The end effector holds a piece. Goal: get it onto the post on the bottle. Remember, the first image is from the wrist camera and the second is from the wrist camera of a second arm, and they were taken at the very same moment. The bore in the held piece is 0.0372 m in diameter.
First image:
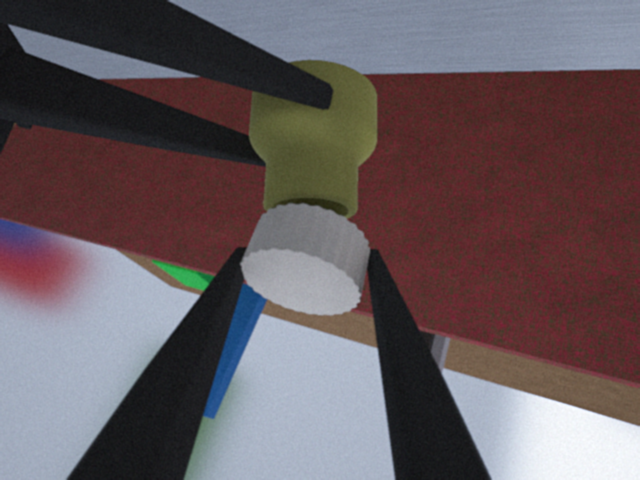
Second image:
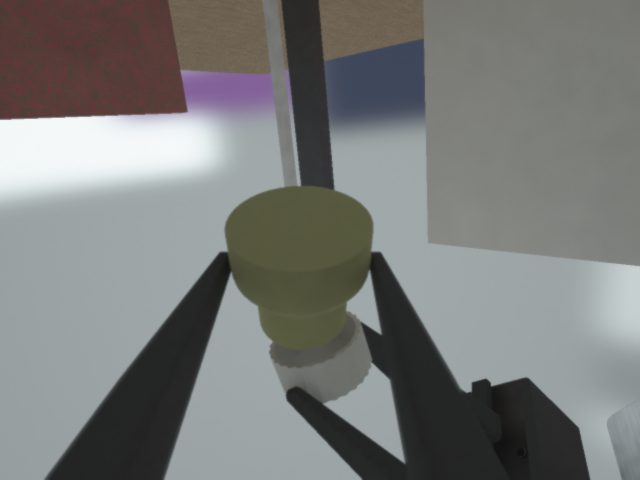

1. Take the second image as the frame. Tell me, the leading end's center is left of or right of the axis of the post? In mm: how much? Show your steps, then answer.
Leading end at [314, 335], post at [303, 315]
Gap along the axis ≈ 13.3 mm
Pushed straight on, it lands at [314, 314]
Its miss has a component of 11.2 px right
Scale that way ≈ 2.42 px/mm
Offset = 11.2 / 2.42 = 4.6 mm
Answer: 4.6 mm right

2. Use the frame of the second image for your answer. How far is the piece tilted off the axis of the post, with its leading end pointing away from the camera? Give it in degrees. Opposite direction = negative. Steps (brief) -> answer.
Leading end at [314, 335]
10 mm back along its center line: [321, 354]
If it were straight, that would be at [314, 350]
The difference has a component of 5.8 px towards the camera
At about 1.87 px/mm, that's 5.8 / 1.87 = 3.1 mm
Its rear end leans asin(3.1 / 10) = 18° that way, so its leading end points away from the camera
Answer: +18

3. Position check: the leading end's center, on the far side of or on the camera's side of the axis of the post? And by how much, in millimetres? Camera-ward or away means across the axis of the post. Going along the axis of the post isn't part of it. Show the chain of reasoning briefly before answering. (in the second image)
The second image: leading end at [314, 335], post at [303, 315]
The first image: leading end at [312, 242], post at [310, 210]
Let g be the gap along the axis, d the offset away from the second image's camera, and s the offset to the right in the second image
s ≈ 4.6 mm
In the second image it looks 9.0 mm out along the axis: 0.67 g - 0.74 d + 0.02 s = 9.0
In the first image it looks 11.4 mm out along the axis: 0.95 g + 0.09 d - 0.29 s = 11.4
Solving: g = 13.4 mm, d = 0.1 mm
Answer: 0.1 mm to the far side
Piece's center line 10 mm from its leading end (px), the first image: [305, 265]
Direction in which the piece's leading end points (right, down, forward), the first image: [0.24, -0.79, 0.56]
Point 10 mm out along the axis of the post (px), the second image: [303, 331]
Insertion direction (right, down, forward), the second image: [0.00, -0.80, -0.60]
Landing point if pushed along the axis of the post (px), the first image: [314, 207]
